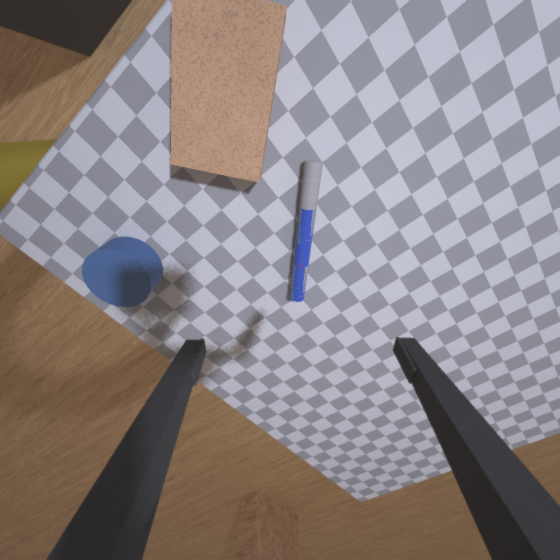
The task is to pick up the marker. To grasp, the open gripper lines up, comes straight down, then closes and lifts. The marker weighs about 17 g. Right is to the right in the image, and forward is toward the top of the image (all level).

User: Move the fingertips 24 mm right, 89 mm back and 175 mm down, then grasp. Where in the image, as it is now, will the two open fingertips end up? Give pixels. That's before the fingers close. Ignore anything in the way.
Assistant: [274, 295] and [342, 295]

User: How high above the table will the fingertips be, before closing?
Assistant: 8 mm

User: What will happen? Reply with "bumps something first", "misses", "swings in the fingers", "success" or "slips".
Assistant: success

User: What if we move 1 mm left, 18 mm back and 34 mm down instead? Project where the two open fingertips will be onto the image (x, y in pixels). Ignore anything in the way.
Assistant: [223, 326] and [363, 325]

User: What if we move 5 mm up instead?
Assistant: [202, 354] and [398, 353]

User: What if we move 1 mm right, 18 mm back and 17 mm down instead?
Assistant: [220, 347] and [375, 346]
